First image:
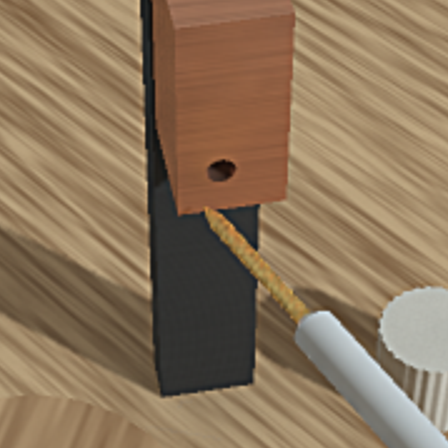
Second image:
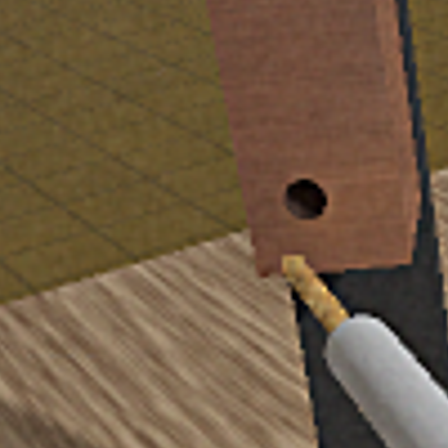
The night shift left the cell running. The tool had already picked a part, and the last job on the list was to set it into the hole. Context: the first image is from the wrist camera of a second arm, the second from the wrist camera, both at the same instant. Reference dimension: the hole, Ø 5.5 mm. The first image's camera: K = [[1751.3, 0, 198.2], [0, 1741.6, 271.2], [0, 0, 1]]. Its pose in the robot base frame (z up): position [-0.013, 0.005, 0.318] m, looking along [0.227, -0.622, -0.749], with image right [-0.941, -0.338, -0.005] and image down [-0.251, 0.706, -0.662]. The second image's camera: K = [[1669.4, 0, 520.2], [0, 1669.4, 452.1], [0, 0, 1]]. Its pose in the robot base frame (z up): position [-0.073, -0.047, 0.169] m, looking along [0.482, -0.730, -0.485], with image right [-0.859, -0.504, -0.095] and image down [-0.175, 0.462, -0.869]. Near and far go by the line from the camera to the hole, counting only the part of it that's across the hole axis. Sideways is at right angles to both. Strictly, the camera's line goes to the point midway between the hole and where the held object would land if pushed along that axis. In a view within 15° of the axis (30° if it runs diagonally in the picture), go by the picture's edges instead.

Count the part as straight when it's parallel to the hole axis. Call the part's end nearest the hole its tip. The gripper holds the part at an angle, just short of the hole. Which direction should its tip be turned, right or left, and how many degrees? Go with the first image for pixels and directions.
Right, 21 degrees
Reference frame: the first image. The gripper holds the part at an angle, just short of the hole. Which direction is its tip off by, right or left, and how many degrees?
Left, 21 degrees
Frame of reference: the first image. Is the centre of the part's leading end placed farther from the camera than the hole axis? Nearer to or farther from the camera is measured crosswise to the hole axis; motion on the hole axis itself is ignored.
yes
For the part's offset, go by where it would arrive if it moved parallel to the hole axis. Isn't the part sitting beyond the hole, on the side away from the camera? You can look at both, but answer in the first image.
Yes
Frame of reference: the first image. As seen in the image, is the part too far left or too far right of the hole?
Too far left
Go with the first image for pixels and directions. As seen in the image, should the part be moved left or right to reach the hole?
Right
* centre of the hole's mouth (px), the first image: (221, 170)
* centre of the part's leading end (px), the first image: (203, 206)
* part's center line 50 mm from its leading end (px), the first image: (366, 387)
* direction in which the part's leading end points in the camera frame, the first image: [-0.53, -0.61, 0.59]
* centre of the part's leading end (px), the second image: (284, 256)
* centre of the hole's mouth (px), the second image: (305, 200)
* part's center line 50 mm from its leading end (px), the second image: (400, 400)
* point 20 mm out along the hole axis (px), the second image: (285, 260)
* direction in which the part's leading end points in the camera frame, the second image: [-0.36, -0.40, 0.85]
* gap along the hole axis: 2.1 mm
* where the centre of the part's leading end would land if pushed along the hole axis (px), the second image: (286, 249)
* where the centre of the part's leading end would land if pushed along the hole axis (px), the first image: (201, 198)
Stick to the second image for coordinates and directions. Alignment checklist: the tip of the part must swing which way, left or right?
right
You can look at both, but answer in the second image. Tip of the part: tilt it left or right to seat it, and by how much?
Right by 18°
